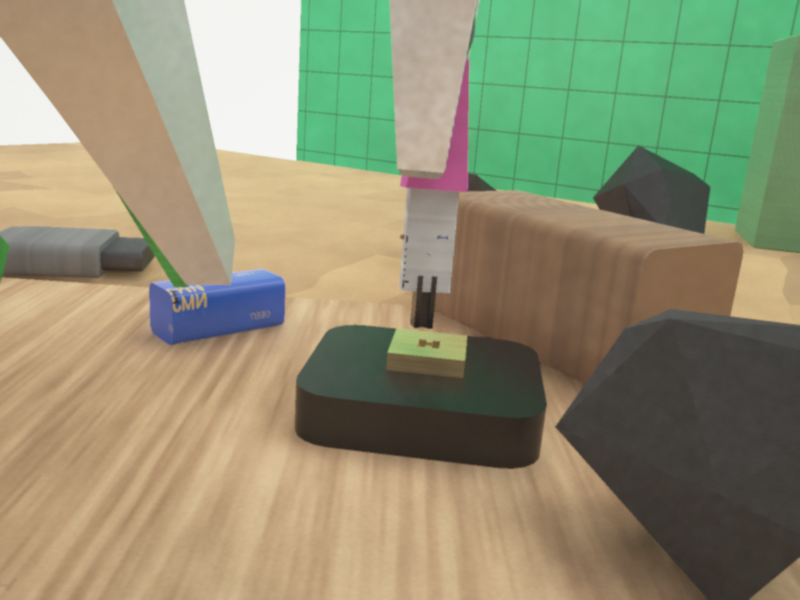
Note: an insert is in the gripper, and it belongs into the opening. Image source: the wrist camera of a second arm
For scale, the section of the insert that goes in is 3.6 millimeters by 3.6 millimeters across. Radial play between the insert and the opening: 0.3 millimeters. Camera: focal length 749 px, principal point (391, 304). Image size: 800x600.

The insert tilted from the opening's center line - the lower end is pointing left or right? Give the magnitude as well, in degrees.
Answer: 0°
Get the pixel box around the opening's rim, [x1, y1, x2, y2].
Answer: [417, 339, 440, 348]
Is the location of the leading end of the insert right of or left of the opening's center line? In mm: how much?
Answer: left, 2 mm
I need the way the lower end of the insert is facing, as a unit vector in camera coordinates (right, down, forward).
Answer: [-0.08, 0.98, 0.18]
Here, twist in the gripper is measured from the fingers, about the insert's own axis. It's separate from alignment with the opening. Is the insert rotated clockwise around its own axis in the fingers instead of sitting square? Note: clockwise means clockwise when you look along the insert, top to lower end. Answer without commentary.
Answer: no
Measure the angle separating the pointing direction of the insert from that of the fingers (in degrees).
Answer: 13°
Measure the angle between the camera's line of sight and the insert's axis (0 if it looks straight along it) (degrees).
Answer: 78°
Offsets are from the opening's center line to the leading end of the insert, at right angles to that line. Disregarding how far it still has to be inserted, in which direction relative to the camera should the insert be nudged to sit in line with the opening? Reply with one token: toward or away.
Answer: away
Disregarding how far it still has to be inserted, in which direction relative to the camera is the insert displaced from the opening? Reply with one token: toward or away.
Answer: toward
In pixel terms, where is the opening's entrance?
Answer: (429, 343)
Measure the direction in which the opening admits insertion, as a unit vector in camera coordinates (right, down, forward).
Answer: [-0.07, 0.95, 0.29]
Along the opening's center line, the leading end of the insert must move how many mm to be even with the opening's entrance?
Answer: 4 mm
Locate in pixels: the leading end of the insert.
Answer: (421, 326)
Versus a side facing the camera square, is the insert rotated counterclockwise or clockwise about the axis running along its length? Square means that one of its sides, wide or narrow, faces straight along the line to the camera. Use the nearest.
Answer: counterclockwise
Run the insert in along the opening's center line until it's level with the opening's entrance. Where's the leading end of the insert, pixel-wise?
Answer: (419, 346)
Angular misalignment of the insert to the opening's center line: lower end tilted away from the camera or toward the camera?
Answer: toward
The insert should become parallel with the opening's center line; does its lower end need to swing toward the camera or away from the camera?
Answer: away
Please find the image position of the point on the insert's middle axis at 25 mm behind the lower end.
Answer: (432, 193)
